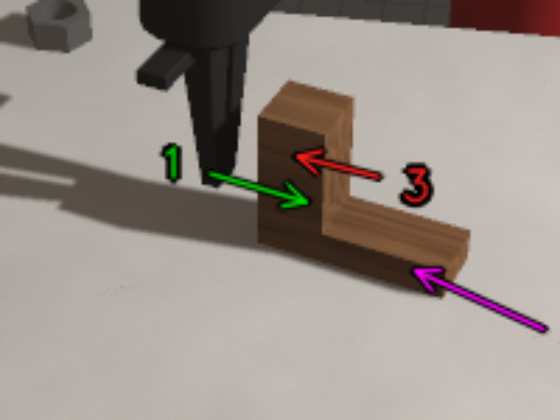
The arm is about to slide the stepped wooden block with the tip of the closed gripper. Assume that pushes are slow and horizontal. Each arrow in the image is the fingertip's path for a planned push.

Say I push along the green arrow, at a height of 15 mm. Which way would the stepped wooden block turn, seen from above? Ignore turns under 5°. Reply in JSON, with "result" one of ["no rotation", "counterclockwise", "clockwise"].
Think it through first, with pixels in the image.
The push goes from (209, 173) to (306, 201).
In the image, it goes mostly right.
The center of mass is at (331, 194). Projected to the push's height, it's at (331, 208).
The push's line passes through the center of mass.
Pushing right, through the center of mass, slides it with almost no turn.
Answer: {"result": "no rotation"}
